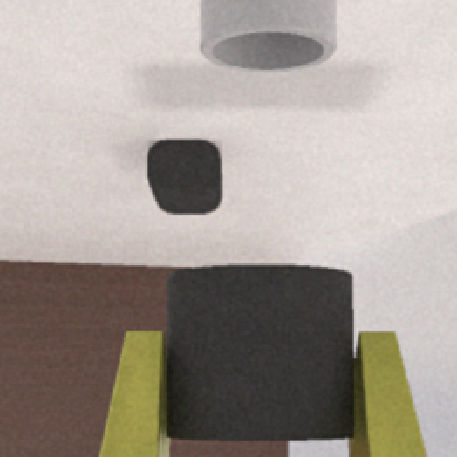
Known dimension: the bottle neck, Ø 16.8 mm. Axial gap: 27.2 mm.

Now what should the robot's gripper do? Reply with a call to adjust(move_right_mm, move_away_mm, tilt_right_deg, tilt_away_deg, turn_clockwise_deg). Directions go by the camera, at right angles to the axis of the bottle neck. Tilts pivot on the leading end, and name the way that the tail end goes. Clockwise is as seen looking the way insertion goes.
adjust(1.0, -1.4, 0, 0, 0)

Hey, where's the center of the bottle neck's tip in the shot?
[268, 51]

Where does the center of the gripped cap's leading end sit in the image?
[259, 275]

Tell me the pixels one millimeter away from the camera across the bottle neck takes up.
2.7

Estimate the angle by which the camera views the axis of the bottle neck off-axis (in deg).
72 deg

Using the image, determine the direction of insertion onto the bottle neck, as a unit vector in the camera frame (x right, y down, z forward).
[0.00, -1.00, 0.03]

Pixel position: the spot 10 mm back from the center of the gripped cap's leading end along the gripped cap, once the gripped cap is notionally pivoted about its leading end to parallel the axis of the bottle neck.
[259, 356]

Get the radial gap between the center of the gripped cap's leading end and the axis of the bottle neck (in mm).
1.7 mm
